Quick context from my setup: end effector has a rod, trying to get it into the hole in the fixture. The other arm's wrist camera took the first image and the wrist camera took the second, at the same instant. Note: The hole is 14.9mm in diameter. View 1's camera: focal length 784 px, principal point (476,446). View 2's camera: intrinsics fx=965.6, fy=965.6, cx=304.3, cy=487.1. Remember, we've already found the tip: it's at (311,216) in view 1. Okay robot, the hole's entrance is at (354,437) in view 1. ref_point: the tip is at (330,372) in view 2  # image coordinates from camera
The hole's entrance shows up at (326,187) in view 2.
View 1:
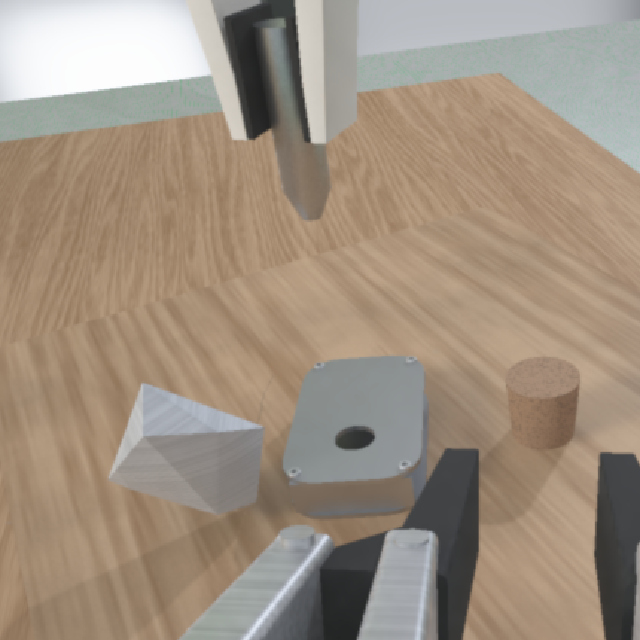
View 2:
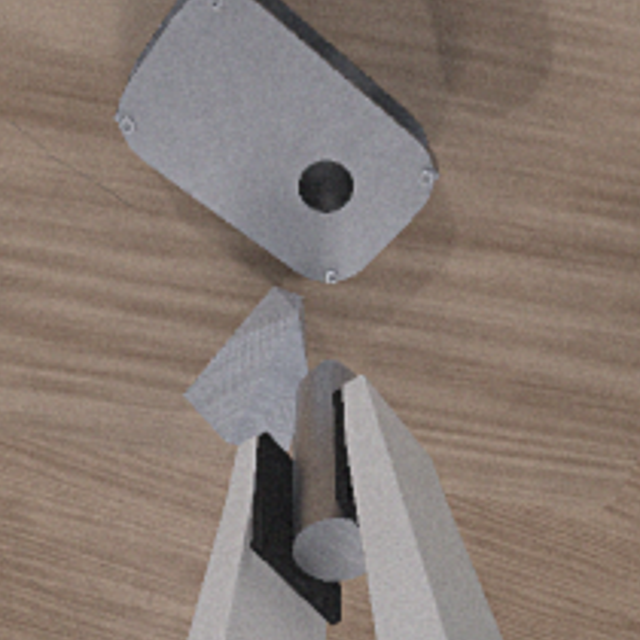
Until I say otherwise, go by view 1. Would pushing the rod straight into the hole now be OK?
Yes. It's lined up and straight, so guide it straight in.
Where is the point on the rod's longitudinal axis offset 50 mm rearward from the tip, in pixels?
(281,29)
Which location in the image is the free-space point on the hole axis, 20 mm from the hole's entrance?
(346,392)
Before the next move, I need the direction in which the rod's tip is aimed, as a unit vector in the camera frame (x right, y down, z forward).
[0.03, 0.80, 0.61]
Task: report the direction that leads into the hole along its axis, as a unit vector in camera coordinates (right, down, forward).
[0.06, 0.78, 0.62]
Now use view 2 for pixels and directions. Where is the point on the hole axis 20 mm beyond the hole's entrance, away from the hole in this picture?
(327,222)
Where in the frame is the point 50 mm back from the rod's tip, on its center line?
(336,544)
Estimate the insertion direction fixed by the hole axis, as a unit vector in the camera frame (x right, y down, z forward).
[0.00, -0.68, 0.73]
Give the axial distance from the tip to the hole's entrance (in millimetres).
84 mm
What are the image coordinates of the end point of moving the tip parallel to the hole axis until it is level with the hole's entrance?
(326,187)
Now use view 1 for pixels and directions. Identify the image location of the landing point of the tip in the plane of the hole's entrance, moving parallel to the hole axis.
(354,437)
